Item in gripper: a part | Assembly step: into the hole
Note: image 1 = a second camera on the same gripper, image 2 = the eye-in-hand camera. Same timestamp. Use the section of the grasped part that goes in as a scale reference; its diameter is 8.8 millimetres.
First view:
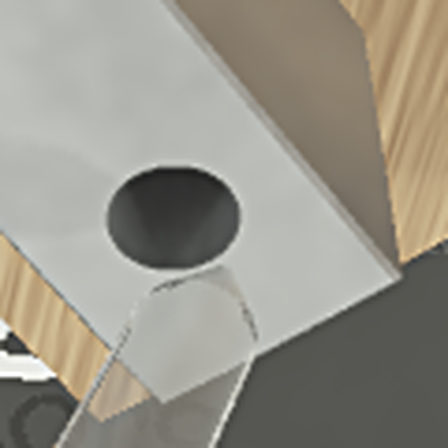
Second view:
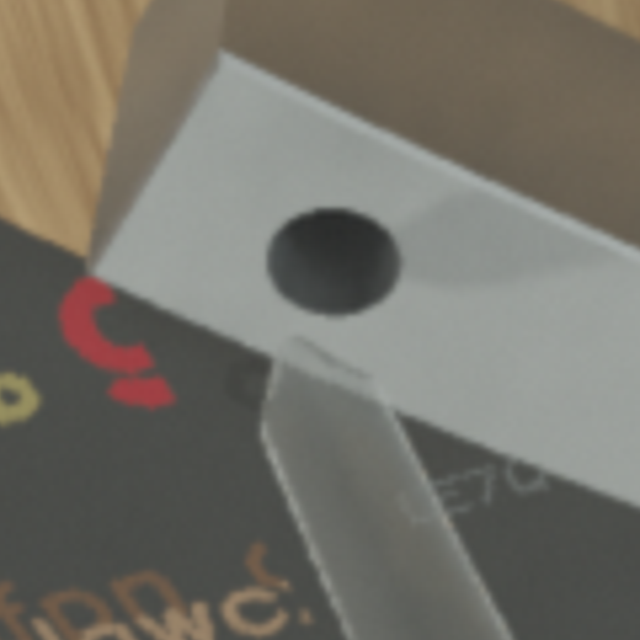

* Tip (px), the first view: (222, 278)
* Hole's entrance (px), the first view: (173, 219)
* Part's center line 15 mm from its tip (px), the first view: (166, 388)
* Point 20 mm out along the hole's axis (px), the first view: (171, 393)
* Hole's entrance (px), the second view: (333, 263)
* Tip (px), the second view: (291, 347)
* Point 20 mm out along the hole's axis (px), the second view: (333, 441)
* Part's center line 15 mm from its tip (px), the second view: (355, 485)
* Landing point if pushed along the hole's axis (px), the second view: (294, 282)
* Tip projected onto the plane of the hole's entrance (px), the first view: (220, 215)
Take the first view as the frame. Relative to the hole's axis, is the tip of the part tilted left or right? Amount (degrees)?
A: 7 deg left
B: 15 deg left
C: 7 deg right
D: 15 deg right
D
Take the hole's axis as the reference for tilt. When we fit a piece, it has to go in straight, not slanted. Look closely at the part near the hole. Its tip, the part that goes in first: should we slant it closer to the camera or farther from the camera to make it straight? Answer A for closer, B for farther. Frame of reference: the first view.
A
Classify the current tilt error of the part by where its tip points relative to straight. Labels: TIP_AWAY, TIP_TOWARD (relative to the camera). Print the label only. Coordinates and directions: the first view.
TIP_AWAY
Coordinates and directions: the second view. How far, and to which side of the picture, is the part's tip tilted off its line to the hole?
17° to the left
